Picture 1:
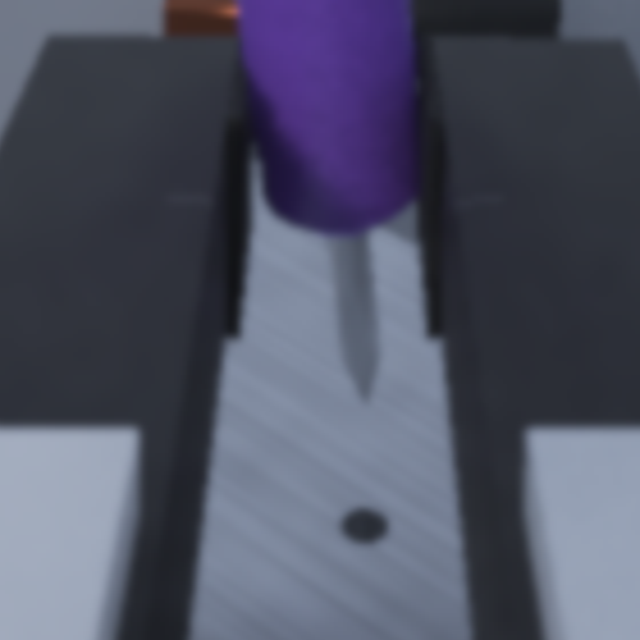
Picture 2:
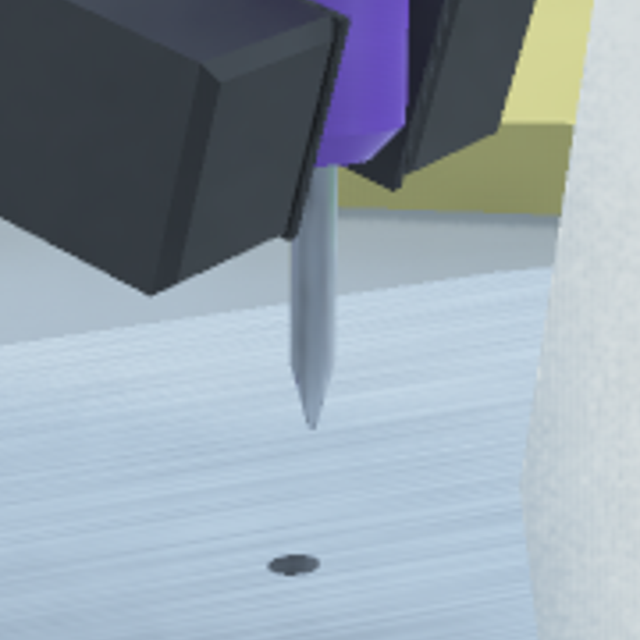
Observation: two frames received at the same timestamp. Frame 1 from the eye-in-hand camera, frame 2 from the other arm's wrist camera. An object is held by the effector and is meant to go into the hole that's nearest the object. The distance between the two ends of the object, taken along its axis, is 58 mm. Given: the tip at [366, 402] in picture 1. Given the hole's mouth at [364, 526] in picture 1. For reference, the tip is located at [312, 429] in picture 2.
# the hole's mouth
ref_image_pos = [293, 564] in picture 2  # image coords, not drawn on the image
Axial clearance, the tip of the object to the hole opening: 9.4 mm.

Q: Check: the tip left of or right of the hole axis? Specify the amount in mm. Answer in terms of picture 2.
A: Right, 1.6 mm

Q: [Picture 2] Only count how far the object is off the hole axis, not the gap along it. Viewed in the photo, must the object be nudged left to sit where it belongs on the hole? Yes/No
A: Yes

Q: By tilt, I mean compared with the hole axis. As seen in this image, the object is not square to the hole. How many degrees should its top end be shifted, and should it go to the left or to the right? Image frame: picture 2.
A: 3.6 degrees, to the left

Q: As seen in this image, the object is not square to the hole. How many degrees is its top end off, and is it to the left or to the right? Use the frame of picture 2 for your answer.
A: 3.6 degrees, to the right

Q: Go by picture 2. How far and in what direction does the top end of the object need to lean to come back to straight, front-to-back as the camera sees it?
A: 4.2° toward the camera

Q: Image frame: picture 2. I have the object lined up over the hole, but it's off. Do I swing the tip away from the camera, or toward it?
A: Away from the camera.
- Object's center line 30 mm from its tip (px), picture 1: [326, 33]
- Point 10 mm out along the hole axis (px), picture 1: [366, 416]
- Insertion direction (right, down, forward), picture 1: [-0.02, 0.89, 0.45]
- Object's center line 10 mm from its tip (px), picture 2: [313, 267]
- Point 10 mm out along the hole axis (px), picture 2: [284, 415]
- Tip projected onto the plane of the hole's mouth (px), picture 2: [319, 570]
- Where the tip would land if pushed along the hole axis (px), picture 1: [364, 504]
